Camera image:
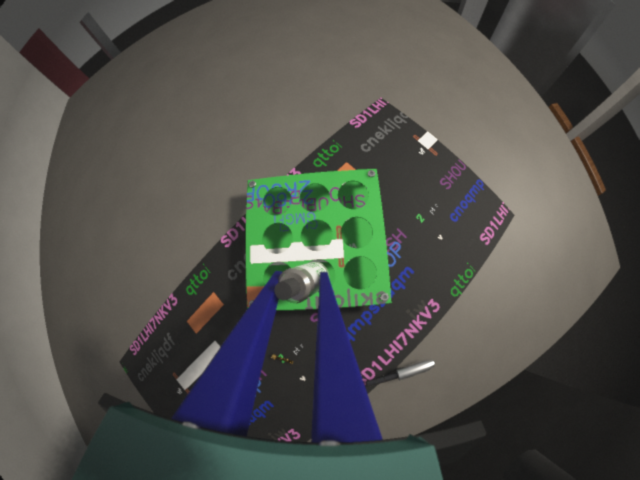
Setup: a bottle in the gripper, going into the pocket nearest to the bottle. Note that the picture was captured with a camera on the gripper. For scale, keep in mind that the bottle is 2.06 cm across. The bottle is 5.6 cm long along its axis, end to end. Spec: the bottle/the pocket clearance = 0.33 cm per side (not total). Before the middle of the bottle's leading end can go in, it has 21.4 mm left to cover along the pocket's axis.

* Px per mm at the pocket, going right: 1.2
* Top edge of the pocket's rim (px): [318, 259]
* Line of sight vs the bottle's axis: 20.2°
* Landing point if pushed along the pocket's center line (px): [318, 277]
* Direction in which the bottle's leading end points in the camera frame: [0.27, -0.02, 0.96]
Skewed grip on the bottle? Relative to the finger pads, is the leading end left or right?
Right
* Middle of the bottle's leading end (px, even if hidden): [316, 275]
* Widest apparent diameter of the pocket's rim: 33 px
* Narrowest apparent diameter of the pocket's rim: 33 px
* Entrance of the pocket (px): [318, 275]
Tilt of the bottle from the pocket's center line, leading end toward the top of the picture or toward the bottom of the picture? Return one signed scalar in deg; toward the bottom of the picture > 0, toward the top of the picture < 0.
-11.7
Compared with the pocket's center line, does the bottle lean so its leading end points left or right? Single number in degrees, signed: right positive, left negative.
12.9
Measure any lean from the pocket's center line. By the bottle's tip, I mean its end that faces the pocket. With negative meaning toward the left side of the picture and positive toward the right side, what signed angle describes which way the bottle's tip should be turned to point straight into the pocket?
-12.9°
